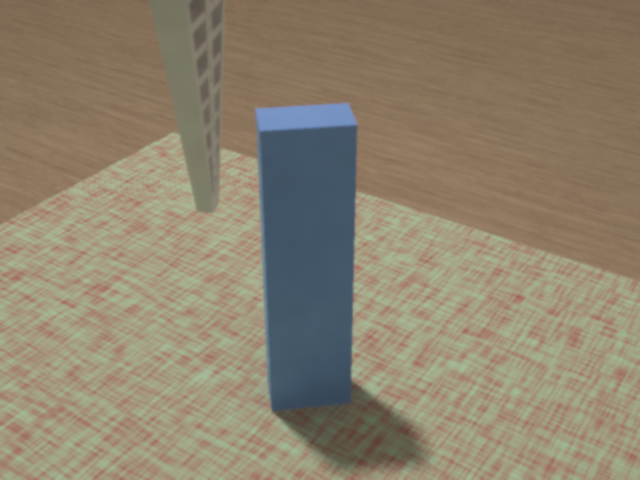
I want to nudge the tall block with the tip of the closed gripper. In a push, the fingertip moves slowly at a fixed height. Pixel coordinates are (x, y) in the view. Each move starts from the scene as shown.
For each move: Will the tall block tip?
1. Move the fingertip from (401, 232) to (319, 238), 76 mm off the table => Yes
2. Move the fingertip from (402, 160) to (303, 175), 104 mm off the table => Yes
